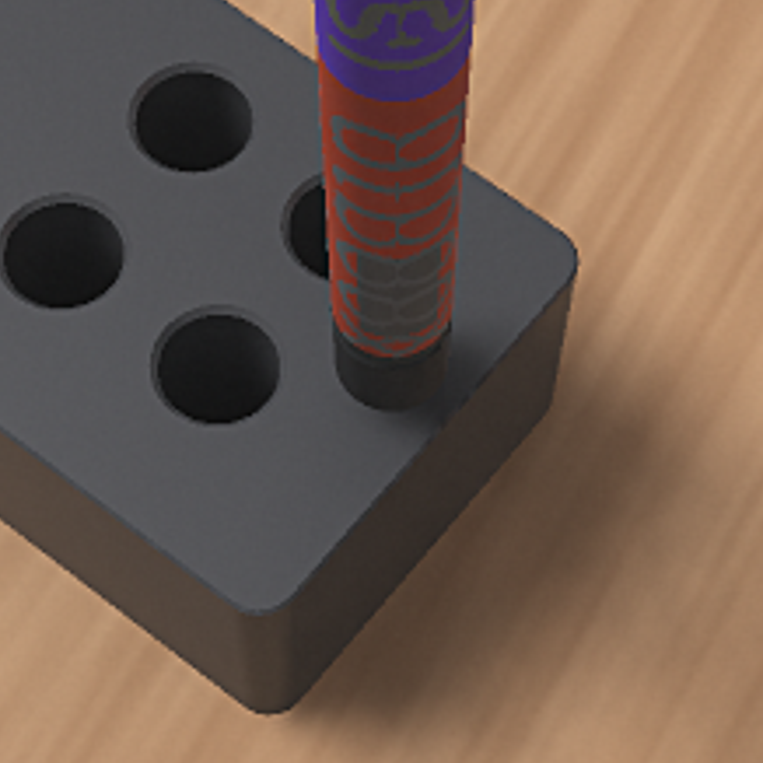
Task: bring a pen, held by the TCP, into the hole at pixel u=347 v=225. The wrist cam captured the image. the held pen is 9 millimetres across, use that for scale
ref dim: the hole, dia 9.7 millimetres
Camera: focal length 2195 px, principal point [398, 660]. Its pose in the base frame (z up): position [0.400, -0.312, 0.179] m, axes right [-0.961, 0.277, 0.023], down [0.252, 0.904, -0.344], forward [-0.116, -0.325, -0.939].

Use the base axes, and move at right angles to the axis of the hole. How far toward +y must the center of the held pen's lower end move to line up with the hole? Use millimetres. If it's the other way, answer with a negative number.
-13.1

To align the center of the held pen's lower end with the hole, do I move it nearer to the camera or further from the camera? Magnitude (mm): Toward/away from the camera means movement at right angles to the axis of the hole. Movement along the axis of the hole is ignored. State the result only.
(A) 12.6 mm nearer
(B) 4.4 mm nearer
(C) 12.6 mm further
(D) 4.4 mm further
C

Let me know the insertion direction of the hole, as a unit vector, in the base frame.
[0.00, 0.00, -1.00]

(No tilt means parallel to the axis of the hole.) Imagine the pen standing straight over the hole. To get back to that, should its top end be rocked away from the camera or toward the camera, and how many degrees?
Away from the camera, 5.4 degrees.

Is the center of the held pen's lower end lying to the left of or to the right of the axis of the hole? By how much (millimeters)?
right, 3.7 mm

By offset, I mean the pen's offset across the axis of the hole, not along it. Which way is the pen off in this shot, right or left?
It's off to the right.

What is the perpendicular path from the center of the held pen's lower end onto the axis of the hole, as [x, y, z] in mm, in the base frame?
[-0.1, -13.1, 0.0]

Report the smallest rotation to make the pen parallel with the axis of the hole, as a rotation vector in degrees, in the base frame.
[5, -2, 0]

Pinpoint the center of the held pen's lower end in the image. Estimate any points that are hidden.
[391, 362]

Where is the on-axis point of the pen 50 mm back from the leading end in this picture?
[394, 24]

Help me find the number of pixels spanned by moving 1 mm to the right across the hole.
12.3

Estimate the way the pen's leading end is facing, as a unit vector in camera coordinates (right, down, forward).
[-0.01, 0.25, 0.97]

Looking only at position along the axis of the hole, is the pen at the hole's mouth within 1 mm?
yes

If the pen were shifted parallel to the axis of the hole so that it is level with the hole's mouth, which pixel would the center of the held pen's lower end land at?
[391, 365]
